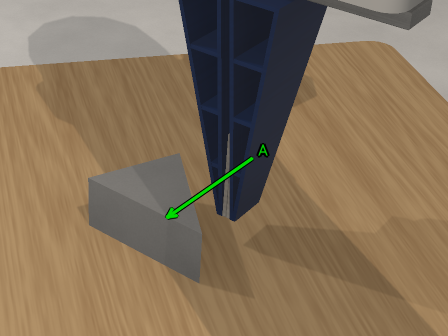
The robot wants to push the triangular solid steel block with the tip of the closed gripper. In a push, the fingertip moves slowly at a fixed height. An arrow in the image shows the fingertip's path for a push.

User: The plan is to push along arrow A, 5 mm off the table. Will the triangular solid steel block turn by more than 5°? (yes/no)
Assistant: yes
